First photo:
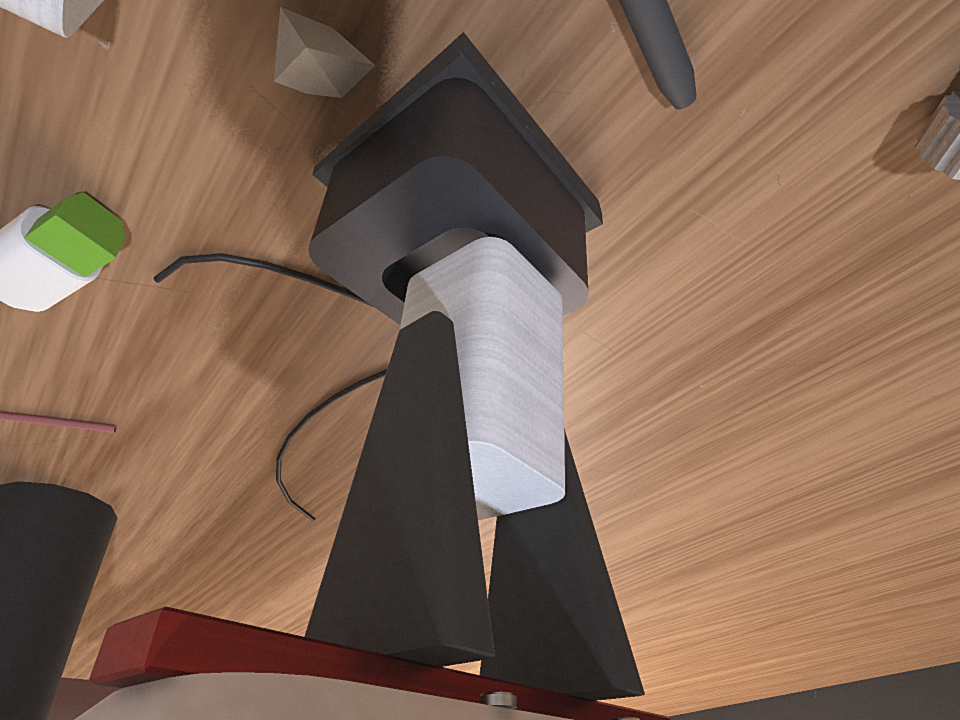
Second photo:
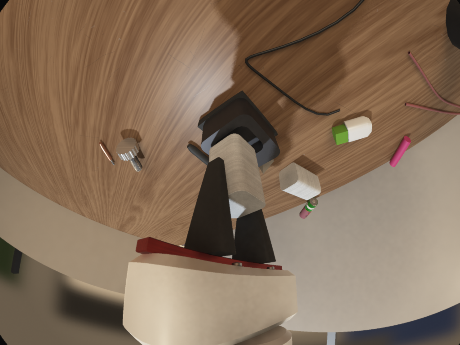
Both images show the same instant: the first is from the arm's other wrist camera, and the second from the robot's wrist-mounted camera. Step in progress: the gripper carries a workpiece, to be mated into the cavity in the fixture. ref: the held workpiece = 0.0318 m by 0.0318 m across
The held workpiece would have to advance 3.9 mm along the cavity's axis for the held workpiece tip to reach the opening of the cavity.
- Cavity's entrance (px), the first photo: (462, 287)
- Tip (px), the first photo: (485, 294)
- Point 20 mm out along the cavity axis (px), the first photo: (455, 349)
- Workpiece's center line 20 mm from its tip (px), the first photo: (480, 357)
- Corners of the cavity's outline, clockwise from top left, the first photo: (369, 277), (469, 217), (553, 297), (456, 341)
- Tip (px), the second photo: (232, 151)
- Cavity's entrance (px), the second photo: (239, 146)
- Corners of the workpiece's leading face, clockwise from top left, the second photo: (206, 150), (235, 130), (257, 152), (230, 168)
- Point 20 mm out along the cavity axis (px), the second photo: (241, 162)
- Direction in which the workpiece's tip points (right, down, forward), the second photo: [-0.07, -0.78, 0.62]
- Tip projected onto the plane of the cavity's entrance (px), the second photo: (232, 148)
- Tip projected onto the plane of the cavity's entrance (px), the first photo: (486, 282)
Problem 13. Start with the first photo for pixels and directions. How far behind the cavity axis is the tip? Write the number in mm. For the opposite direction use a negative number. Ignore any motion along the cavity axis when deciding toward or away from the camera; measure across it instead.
-2.7
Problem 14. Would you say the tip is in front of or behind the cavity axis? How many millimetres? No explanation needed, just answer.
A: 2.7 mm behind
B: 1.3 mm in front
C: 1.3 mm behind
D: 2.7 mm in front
D
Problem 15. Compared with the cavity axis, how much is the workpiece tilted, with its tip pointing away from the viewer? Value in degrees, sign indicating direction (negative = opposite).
1
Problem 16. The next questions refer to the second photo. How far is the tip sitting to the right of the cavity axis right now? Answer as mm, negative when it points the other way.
-6.6
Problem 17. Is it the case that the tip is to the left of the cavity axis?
Yes
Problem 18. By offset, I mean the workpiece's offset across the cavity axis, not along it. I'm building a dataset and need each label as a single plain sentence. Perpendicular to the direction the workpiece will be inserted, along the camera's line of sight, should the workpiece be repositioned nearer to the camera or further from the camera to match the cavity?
It should be repositioned nearer to the camera.
